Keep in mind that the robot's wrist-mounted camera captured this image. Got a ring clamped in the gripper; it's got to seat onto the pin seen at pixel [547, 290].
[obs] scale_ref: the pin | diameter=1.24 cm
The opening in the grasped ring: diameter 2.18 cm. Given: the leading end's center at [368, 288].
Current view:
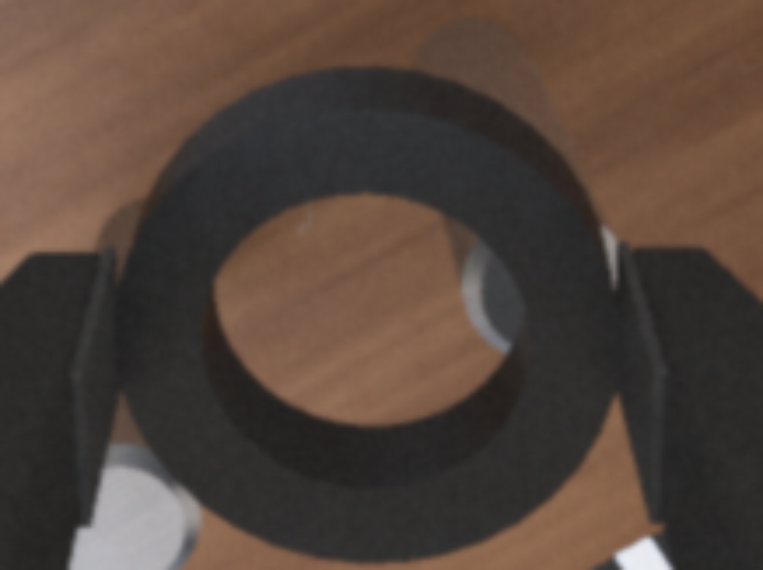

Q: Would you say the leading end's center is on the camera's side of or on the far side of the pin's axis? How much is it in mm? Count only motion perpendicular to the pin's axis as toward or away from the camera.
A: 6.1 mm to the camera's side
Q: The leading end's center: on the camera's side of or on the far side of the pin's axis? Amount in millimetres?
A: 6.1 mm to the camera's side
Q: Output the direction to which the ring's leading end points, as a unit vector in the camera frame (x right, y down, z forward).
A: [0.06, -0.26, 0.96]
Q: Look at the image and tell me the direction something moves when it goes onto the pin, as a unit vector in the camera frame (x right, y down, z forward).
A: [-0.03, -0.19, 0.98]
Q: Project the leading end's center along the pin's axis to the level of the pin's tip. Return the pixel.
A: [364, 255]
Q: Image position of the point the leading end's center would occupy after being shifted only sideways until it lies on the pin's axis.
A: [559, 324]
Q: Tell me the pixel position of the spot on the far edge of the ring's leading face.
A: [423, 493]
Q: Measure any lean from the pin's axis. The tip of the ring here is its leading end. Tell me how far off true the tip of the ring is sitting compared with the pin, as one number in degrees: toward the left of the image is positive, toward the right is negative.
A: -6°
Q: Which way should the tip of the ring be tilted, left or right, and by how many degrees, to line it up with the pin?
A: Left, 6 degrees
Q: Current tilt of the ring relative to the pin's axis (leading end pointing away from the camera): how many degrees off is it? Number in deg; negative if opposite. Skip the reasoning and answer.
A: -3
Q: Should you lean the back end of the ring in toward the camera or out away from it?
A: toward
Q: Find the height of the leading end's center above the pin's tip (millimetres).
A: 5.6
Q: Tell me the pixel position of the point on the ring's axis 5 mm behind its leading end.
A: [366, 324]
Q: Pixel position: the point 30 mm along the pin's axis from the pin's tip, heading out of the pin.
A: [625, 510]
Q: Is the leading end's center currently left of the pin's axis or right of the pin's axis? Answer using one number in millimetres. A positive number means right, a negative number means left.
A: -12.5
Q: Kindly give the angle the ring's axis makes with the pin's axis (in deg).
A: 7
